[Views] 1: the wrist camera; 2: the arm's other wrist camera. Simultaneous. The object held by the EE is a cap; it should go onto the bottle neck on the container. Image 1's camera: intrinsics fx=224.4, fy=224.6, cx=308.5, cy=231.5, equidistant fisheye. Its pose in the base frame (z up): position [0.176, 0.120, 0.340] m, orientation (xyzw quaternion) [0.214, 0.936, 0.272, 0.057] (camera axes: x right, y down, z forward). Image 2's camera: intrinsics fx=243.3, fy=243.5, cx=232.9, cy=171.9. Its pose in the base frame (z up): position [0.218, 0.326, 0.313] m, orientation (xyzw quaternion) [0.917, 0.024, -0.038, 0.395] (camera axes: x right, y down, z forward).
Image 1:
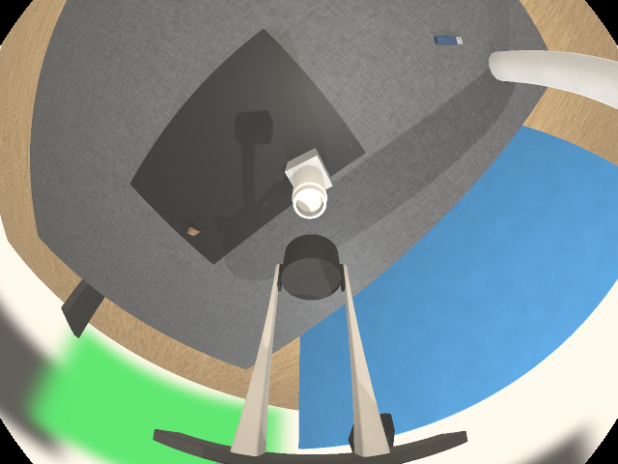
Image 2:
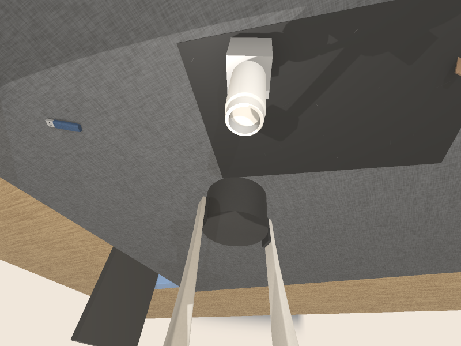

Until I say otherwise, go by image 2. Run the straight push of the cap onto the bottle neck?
Yes. It's lined up and straight, so slide it straight on.
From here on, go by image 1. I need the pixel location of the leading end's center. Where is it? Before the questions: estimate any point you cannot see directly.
(311, 256)
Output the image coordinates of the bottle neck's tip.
(309, 204)
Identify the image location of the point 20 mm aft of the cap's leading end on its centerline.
(311, 277)
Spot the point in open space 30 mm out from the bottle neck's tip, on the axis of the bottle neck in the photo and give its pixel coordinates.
(310, 219)
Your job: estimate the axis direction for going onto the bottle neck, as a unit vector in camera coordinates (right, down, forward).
[-0.01, -0.53, 0.85]
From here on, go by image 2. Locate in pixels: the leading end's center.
(236, 197)
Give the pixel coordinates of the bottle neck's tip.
(244, 120)
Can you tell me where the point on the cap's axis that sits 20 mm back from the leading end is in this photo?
(234, 225)
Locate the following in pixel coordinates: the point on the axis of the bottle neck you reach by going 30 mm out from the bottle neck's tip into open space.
(241, 143)
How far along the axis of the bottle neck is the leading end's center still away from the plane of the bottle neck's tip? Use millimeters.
80.8 mm
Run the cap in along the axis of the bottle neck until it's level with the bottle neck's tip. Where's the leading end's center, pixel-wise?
(244, 120)
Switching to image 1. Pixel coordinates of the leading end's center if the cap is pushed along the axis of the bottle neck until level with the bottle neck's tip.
(309, 204)
